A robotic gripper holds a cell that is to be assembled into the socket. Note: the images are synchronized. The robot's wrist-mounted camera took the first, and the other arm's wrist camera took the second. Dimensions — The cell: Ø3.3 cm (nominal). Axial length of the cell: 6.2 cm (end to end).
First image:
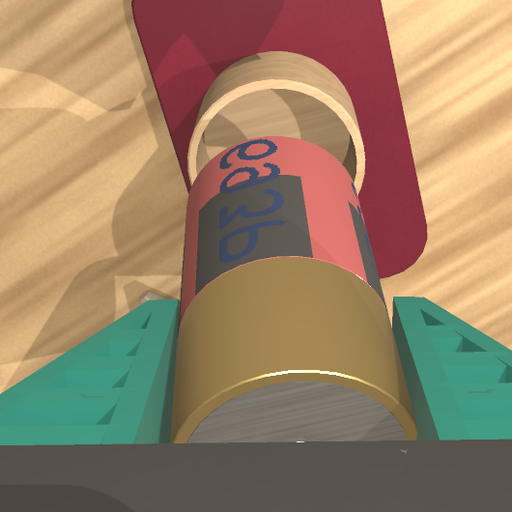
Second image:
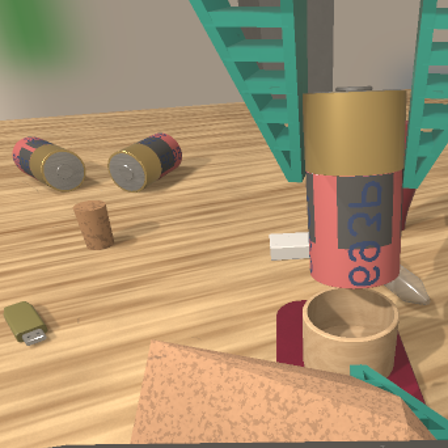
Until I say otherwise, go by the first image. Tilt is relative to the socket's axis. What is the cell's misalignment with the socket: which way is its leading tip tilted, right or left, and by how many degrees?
Left, 3.7 degrees
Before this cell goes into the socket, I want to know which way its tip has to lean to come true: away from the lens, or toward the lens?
Away from the lens
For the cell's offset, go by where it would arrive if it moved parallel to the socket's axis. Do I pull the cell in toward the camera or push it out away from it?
Pull it in toward the camera, 3.2 mm.
